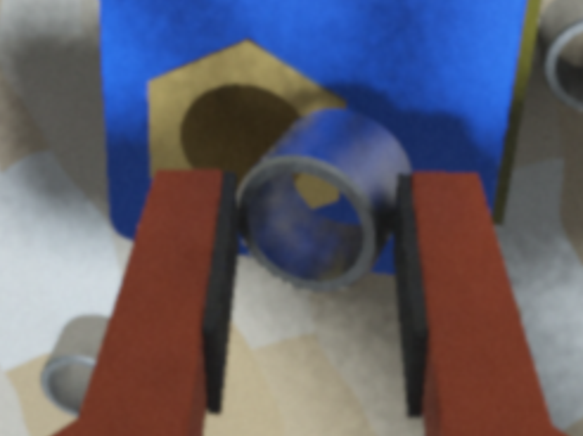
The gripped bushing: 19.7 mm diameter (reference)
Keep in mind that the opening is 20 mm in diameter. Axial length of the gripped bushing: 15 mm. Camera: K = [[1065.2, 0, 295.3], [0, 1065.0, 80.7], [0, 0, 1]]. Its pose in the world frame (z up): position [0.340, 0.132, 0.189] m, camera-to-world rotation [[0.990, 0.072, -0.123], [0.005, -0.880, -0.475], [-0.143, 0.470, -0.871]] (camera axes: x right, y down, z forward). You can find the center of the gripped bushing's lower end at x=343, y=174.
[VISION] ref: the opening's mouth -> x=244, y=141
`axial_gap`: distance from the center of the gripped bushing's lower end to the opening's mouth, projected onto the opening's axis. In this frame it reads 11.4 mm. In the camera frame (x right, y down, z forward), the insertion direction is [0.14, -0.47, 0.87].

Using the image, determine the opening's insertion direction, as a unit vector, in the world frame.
[0.00, 0.00, -1.00]
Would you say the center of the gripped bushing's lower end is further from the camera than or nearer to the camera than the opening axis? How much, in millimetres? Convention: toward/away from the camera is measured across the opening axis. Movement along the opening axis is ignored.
6.6 mm nearer
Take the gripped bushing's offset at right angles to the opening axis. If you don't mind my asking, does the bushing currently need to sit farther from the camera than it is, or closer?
farther
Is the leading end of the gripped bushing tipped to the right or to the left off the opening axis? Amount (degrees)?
14° right
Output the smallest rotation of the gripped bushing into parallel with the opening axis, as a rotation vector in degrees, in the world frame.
[4, 13, 0]
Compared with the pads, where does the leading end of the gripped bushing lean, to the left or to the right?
right
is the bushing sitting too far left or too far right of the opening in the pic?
too far right
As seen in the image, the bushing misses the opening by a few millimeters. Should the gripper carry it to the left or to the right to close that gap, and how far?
To the left, 14.9 mm
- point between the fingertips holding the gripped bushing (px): x=316, y=211
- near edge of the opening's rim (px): x=258, y=86
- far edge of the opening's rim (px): x=231, y=194
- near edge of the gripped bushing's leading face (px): x=362, y=114
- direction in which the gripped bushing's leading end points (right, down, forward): [0.36, -0.37, 0.85]
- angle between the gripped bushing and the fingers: 21°
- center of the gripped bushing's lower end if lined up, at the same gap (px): x=229, y=183
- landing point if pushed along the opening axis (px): x=351, y=132
